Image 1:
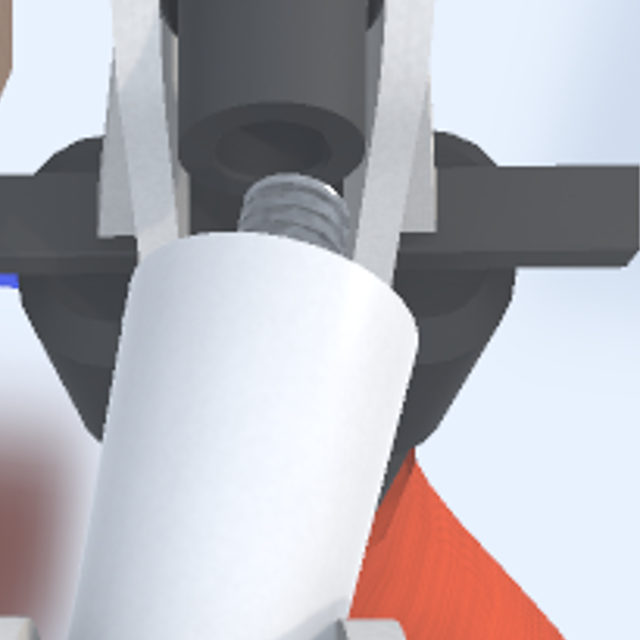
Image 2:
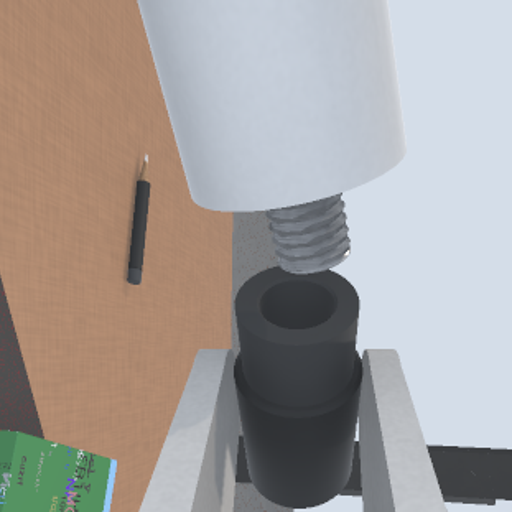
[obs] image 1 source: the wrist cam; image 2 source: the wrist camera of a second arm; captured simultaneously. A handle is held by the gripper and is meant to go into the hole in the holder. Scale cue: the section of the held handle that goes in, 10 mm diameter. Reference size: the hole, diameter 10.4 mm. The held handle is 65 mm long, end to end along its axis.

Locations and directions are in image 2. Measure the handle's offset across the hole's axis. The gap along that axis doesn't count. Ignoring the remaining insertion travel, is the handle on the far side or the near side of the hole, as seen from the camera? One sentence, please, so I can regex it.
It is on the far side.
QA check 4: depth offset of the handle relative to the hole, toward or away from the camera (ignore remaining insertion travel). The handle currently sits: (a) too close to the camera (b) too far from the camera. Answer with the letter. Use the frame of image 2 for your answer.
b
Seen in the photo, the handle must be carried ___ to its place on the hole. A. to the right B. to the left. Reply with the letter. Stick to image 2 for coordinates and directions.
B
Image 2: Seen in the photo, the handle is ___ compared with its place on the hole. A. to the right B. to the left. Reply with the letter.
A
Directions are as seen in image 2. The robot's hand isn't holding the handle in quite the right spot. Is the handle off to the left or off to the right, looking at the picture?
It's off to the right.
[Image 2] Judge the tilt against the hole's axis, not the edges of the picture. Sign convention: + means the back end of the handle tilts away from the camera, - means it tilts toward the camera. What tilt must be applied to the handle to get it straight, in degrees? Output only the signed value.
-11
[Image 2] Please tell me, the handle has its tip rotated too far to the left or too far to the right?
Too far to the right.
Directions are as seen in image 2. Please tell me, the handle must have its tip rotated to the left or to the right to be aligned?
To the left.
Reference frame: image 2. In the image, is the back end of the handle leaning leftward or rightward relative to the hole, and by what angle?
Leftward, 11°
